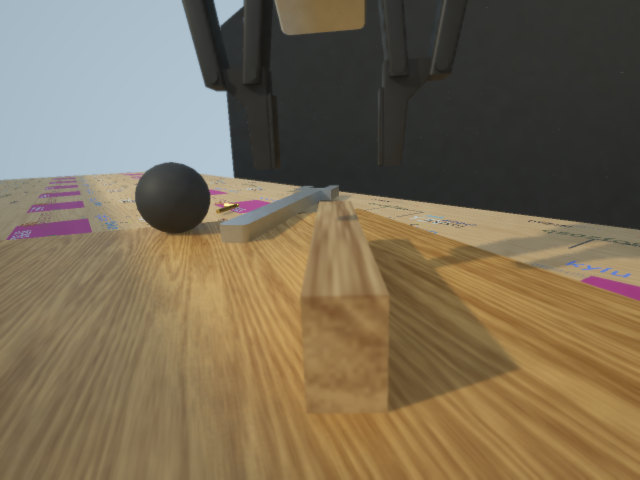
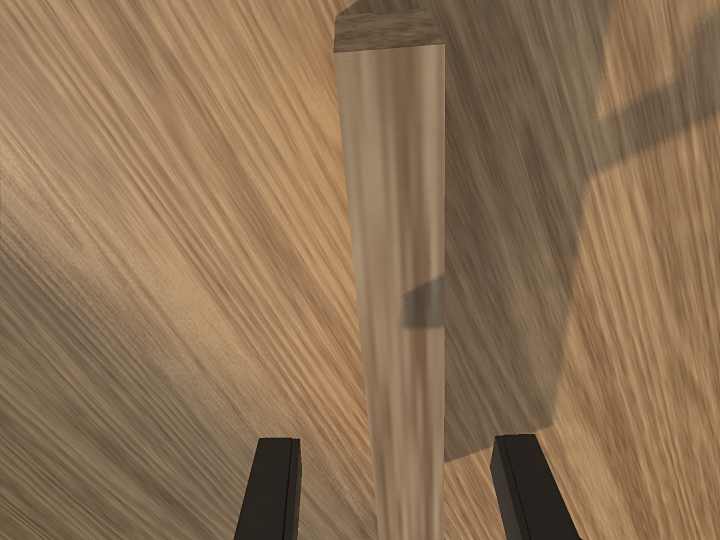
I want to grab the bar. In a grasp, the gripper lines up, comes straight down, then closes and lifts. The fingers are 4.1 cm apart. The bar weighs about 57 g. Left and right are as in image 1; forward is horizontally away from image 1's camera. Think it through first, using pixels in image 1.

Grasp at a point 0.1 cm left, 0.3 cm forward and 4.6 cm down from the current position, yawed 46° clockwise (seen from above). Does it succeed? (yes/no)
Open fingertips: [302, 261] and [360, 283]
Their height above the table: 1.0 cm
Way in: a finger hits the bar at [363, 232].
Answer: no
